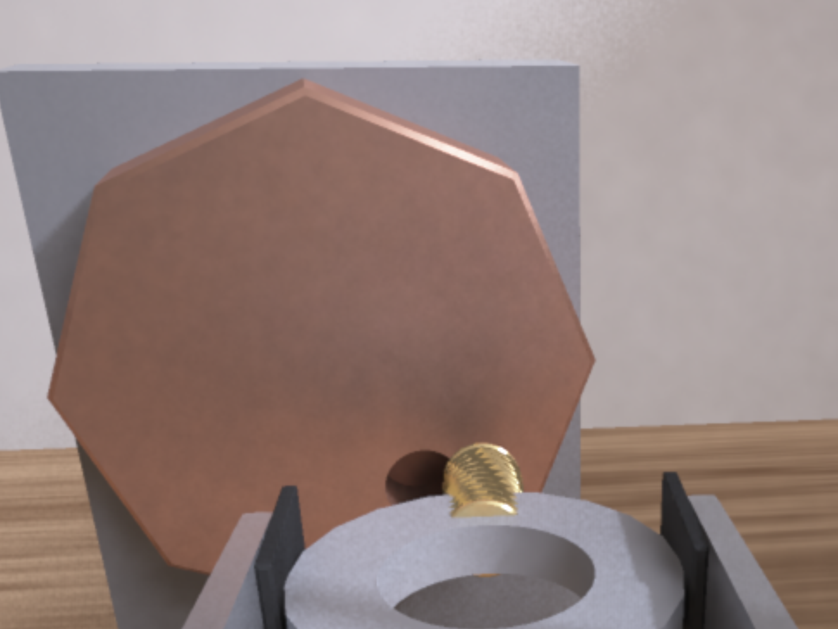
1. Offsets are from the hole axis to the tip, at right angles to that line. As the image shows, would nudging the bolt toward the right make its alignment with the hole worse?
Yes
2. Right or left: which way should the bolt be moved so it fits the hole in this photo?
left
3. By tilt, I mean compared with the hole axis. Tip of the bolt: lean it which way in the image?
Left
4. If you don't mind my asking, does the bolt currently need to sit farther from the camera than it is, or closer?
farther
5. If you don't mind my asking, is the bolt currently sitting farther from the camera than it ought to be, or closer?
closer
